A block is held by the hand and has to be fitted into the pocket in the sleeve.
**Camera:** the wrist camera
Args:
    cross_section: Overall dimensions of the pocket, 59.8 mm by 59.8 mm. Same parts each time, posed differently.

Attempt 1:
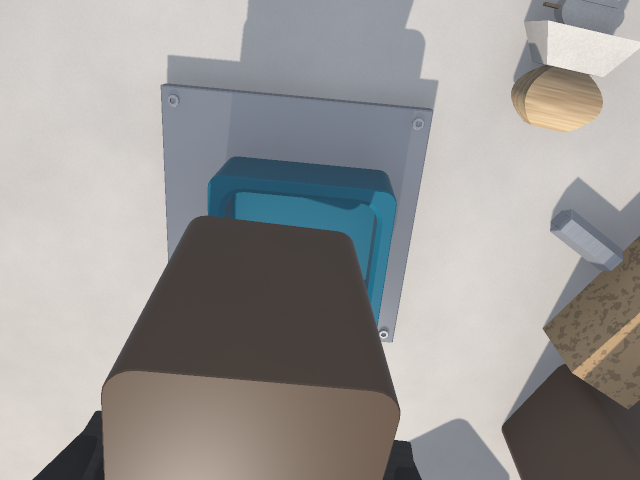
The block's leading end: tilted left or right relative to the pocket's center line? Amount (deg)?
left, 5°

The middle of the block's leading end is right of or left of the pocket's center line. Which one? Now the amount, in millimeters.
left, 9 mm

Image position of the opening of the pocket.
(296, 269)

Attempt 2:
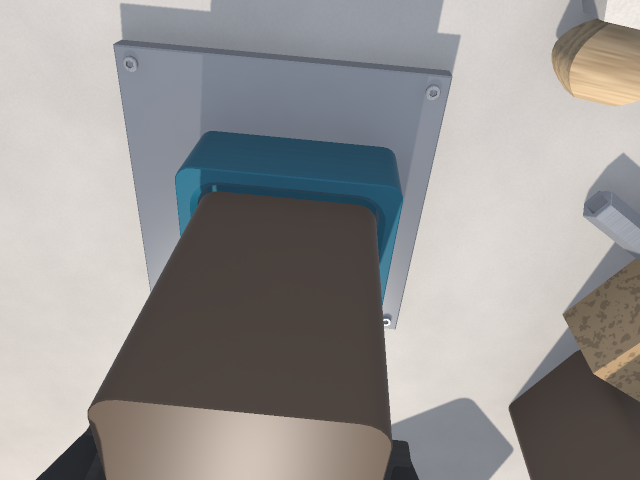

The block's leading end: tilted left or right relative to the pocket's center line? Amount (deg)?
0°

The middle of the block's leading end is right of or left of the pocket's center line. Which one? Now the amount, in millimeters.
0 mm

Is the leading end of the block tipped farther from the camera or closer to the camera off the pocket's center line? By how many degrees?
0°

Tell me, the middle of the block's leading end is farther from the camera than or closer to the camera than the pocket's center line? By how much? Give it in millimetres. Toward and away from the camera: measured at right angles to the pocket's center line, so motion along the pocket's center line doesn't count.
0 mm

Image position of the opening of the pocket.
(284, 270)

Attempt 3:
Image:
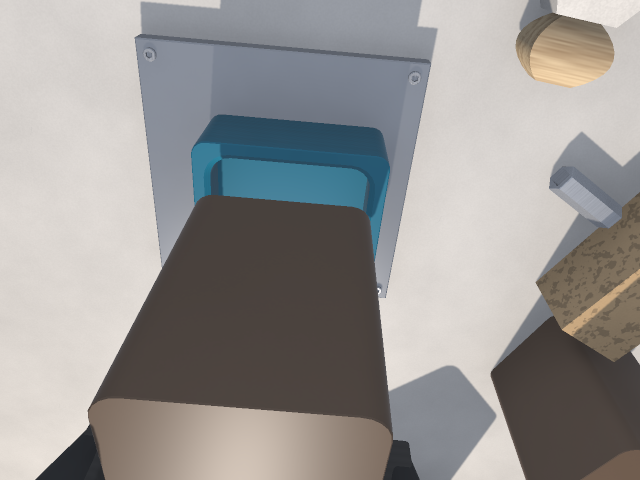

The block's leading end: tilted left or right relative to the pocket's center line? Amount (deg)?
0°

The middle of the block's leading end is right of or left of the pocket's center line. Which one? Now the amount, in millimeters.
0 mm

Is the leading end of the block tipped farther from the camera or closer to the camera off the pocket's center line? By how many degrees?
0°

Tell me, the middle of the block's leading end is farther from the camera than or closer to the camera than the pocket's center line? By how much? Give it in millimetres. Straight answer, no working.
0 mm

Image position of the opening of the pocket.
(287, 235)

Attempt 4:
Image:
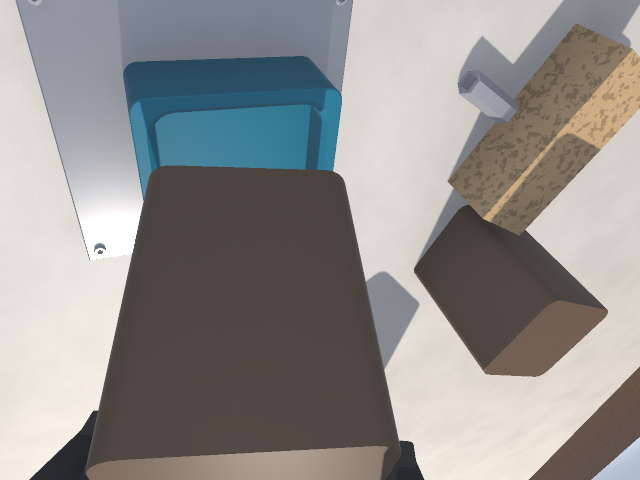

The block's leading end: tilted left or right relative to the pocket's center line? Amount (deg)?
right, 15°

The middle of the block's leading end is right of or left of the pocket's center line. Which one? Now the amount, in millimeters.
left, 5 mm

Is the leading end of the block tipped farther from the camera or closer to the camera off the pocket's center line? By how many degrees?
closer, 2°

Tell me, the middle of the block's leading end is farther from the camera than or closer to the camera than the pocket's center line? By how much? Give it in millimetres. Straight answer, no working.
closer, 2 mm

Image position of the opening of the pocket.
(243, 185)

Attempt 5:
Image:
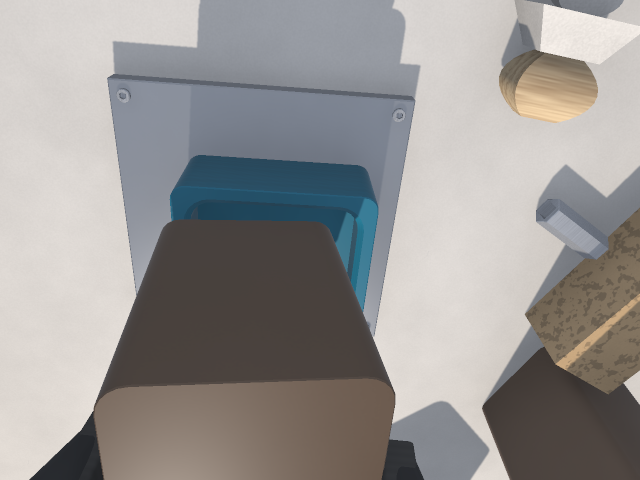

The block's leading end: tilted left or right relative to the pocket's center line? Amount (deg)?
left, 5°

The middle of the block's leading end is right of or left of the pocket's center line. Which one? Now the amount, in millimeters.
left, 8 mm

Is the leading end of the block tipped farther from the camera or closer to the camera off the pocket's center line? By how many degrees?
farther, 6°

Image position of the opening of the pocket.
(272, 279)
